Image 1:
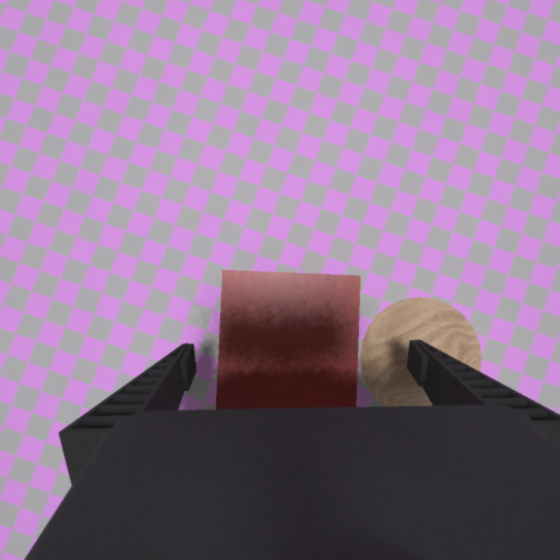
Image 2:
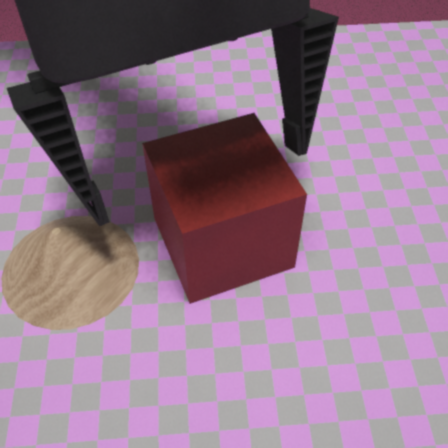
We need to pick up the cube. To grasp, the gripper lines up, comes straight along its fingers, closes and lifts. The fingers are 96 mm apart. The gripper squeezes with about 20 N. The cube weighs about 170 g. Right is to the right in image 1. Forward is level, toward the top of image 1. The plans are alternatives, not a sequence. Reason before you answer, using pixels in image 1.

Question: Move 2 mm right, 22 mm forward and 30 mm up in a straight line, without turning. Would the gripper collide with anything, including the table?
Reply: Path of the gripper's tip: [301, 355] to [312, 310]
Height above the table: 42 mm to 73 mm
Nothing is in the way.
Answer: No.

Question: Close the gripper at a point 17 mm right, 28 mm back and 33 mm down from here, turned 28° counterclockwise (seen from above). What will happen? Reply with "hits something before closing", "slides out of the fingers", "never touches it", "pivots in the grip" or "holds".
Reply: Open fingertips: [251, 440] and [405, 353]
Their height above the table: 10 mm
Way in: a finger hits the wooden cone at [440, 374].
Answer: hits something before closing

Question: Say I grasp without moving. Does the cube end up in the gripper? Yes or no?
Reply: Open fingertips: [195, 357] and [407, 353]
Their height above the table: 42 mm
Way in: clear.
The fingers overlap it by 18 mm from their tips.
Width at the pads: 57 mm
Once gripped, the pads press on it head-on.
Weight: about 170 g
Center of mass: [287, 334]
The pads can hold that.
Answer: Yes
